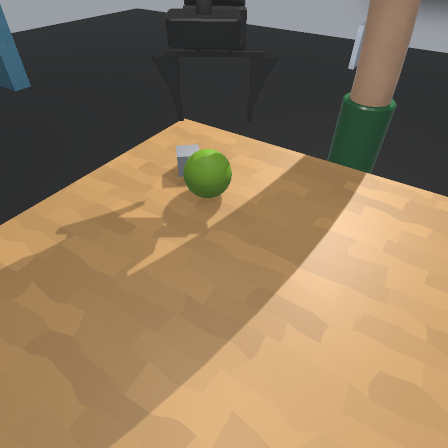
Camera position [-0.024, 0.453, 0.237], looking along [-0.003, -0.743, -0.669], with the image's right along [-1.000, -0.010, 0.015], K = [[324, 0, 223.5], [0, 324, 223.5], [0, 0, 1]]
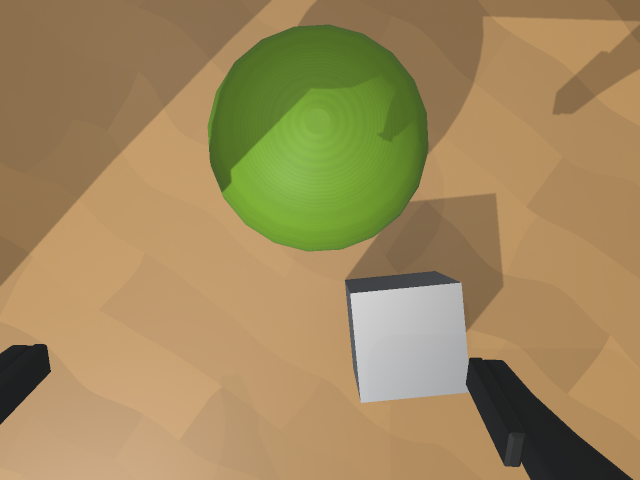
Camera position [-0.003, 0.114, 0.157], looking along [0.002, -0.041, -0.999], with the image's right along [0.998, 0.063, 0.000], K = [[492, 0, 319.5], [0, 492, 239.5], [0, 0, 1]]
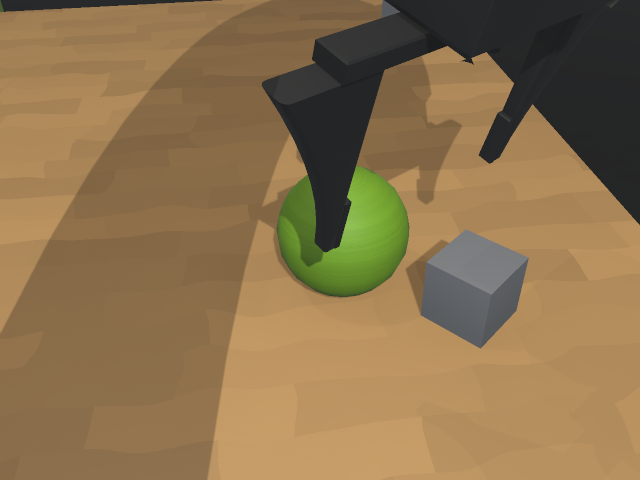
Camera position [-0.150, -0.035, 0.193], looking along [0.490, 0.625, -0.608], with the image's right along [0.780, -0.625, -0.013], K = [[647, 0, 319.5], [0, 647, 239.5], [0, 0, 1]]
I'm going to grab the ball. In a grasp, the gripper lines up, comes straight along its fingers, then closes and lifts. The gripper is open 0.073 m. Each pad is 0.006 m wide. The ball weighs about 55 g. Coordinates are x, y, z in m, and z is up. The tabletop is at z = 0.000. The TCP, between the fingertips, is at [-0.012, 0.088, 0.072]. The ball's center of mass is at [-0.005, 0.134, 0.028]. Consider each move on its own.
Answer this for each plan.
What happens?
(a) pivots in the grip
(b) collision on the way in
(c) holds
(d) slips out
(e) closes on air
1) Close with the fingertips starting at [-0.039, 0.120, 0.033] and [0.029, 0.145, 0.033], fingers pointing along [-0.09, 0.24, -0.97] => c
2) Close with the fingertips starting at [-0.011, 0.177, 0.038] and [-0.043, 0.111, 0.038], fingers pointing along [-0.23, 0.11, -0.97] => d
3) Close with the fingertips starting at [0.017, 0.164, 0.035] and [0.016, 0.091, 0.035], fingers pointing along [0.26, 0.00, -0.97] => d
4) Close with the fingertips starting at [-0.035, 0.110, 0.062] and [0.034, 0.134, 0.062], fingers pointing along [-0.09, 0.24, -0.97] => e
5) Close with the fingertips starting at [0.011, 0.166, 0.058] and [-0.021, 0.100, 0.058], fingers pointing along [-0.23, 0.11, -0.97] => e
